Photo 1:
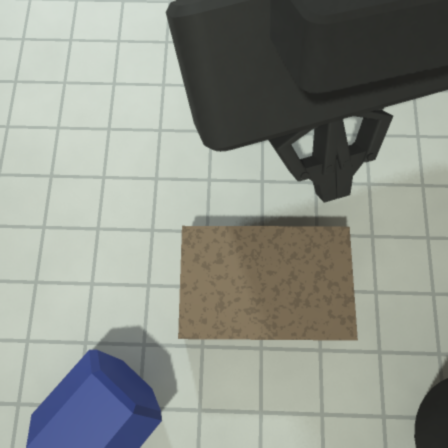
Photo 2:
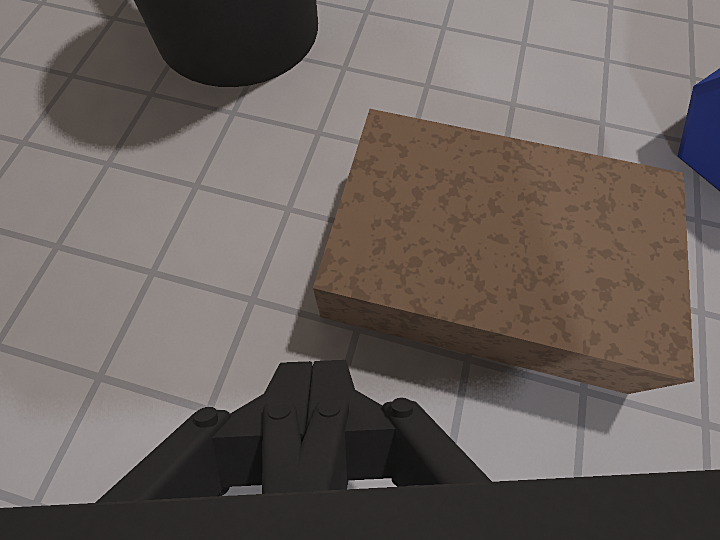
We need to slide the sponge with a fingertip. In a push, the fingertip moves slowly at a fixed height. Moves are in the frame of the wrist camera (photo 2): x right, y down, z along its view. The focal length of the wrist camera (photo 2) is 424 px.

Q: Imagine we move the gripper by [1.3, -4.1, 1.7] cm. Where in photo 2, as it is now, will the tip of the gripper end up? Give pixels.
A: [364, 233]

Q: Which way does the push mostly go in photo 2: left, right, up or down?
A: up

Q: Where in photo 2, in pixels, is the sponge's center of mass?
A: [495, 247]

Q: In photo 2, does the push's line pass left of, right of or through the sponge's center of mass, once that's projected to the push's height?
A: Left of it

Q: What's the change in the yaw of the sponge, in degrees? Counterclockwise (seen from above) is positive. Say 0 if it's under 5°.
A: -22
